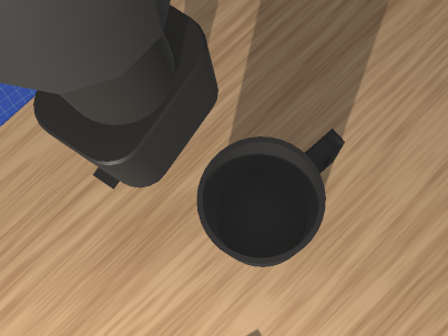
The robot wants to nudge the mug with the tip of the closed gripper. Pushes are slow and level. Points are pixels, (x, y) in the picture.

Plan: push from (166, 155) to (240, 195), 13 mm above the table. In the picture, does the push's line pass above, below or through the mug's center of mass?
Through it

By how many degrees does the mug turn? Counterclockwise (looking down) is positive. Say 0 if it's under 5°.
0
